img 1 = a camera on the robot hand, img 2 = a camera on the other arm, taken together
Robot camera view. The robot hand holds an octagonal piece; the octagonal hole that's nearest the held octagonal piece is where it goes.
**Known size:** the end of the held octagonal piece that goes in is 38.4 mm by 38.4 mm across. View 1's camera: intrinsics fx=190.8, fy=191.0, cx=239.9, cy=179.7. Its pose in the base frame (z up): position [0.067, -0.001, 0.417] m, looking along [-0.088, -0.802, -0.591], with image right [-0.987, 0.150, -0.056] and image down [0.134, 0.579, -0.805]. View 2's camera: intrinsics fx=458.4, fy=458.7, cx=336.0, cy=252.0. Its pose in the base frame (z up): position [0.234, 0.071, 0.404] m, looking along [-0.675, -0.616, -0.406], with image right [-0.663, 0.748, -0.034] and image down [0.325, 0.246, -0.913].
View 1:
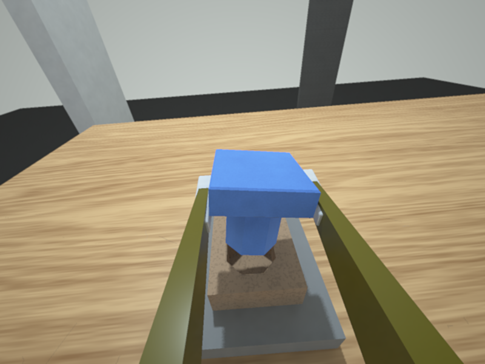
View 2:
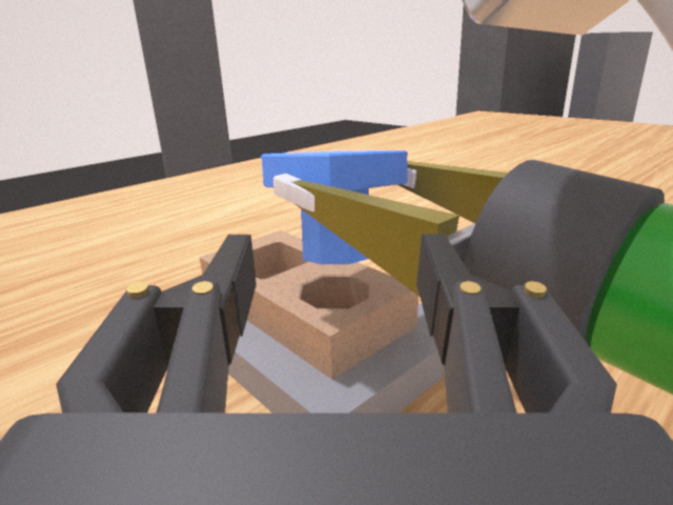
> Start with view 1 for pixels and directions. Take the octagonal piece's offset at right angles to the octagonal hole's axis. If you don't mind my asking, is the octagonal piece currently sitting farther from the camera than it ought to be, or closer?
closer
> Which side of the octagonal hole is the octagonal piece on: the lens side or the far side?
the lens side
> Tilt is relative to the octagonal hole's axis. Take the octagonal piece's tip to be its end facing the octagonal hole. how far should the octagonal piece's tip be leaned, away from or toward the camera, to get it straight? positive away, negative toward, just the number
+8°
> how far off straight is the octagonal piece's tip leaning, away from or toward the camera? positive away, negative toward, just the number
-8°
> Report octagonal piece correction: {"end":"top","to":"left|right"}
{"end":"top","to":"left"}
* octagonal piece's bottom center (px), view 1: (250, 235)
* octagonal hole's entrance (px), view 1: (250, 249)
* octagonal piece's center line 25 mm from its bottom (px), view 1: (253, 209)
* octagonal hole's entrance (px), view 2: (334, 290)
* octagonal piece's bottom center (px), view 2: (336, 256)
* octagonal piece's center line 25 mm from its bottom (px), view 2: (335, 214)
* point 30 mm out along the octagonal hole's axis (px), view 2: (332, 245)
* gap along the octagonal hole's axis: 0.024 m
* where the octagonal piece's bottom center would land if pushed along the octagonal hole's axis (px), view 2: (338, 292)
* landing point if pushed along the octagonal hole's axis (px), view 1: (250, 253)
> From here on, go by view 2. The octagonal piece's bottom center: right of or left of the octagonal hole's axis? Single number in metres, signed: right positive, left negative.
0.002
